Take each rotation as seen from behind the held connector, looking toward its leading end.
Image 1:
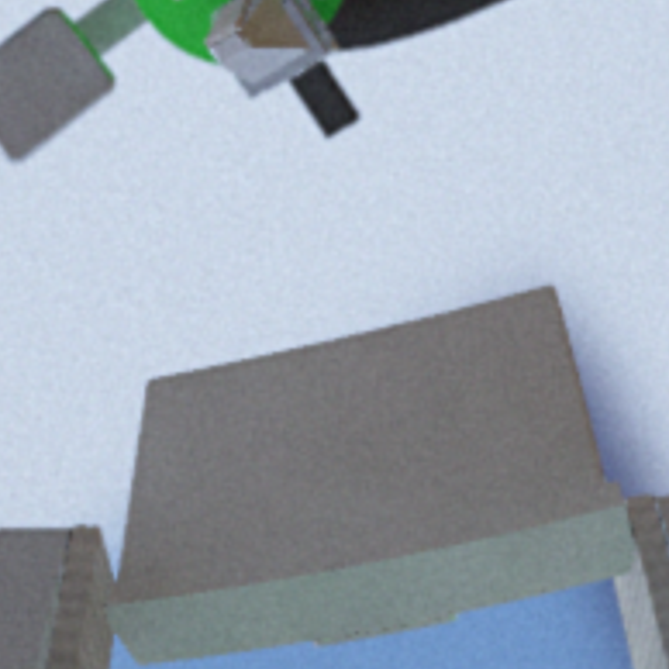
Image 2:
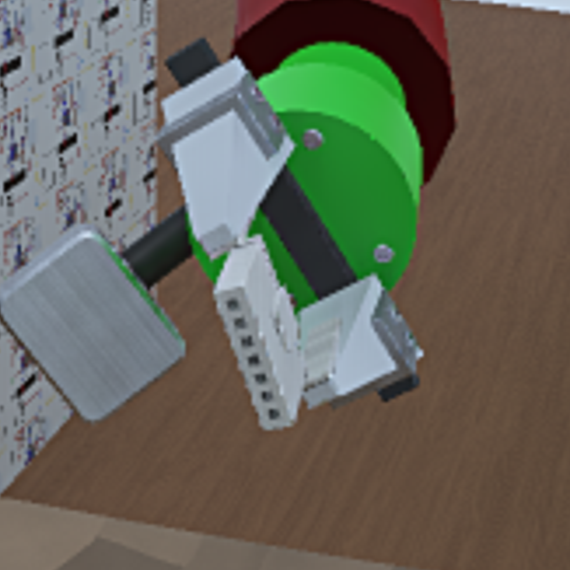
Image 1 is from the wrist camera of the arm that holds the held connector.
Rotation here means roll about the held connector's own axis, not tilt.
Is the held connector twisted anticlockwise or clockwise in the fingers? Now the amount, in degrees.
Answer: anticlockwise, 13 degrees
